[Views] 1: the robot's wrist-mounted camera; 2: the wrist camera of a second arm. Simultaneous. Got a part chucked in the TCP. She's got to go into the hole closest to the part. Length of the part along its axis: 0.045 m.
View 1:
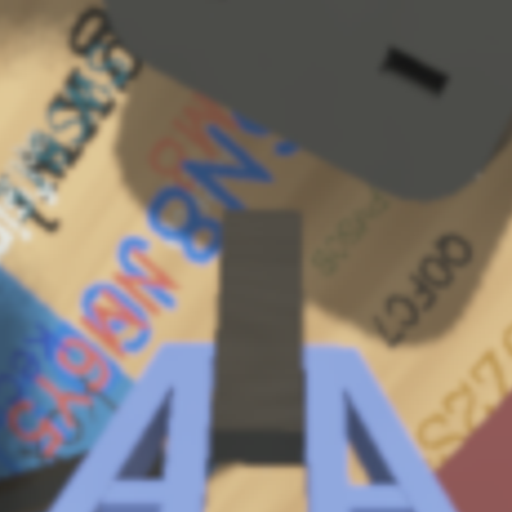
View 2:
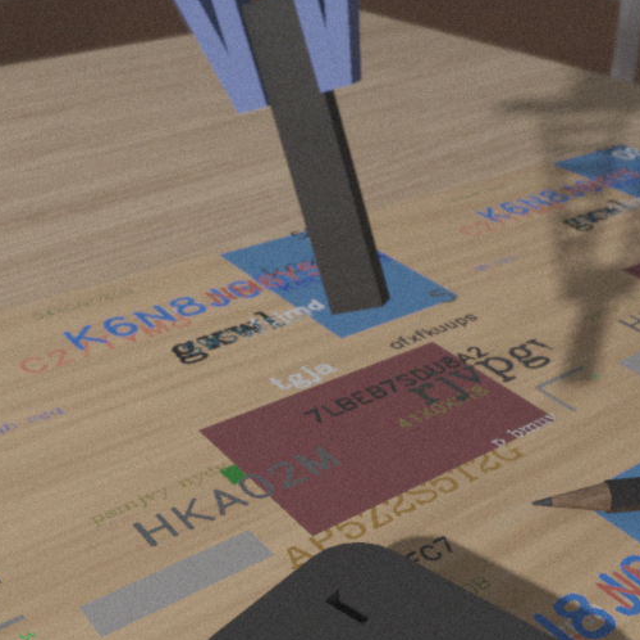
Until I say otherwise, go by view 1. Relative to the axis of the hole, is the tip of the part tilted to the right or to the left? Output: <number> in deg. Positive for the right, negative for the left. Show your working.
Tip at (261, 225)
30 mm back along its center line: (259, 362)
If it were straight, that would be at (151, 317)
The difference has a component of 99.4 px to the right
At about 10.0 px/mm, that's 99.4 / 10.0 = 9.9 mm
Its back end leans asin(9.9 / 30) = 19° that way, so its tip points to the left
Answer: -19
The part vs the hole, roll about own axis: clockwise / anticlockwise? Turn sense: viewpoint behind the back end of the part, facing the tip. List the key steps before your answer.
Across its tip, its midline runs from (222, 224) to (301, 226)
Matched to the hole, that would run from (224, 212) to (298, 238)
So it's rolled about 20° anticlockwise
Answer: Anticlockwise
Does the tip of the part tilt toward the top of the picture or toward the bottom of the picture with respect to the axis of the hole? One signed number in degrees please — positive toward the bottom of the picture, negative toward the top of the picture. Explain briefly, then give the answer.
Tip at (261, 225)
30 mm back along its center line: (259, 362)
If it were straight, that would be at (151, 317)
The difference has a component of 40.3 px toward the bottom of the picture
At about 9.99 px/mm, that's 40.3 / 9.99 = 4.0 mm
Its back end leans asin(4.0 / 30) = 8° that way, so its tip points toward the top of the picture
Answer: -8
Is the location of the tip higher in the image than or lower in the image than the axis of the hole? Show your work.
Tip at (261, 225), hole at (413, 74)
Gap along the axis ≈ 58.6 mm
Pushed straight in, it lands at (413, 99)
Its miss has a component of 24.7 px toward the bottom of the picture
Scale that way ≈ 7.48 px/mm
Offset = 24.7 / 7.48 = 3.3 mm
Answer: Lower
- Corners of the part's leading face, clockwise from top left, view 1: (222, 208), (302, 210), (301, 242), (221, 240)
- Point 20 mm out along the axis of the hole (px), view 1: (369, 110)
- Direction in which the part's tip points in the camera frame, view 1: [-0.01, -0.54, 0.84]
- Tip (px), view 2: (361, 307)
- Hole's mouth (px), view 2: (350, 606)
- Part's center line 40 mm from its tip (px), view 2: (284, 36)
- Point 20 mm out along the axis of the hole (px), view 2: (352, 519)
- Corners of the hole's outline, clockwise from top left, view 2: (324, 601), (339, 588), (377, 611), (362, 624)
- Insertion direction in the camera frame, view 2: [-0.04, 0.85, 0.52]
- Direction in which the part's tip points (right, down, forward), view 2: [0.25, 0.91, 0.32]
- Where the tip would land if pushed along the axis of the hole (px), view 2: (355, 593)
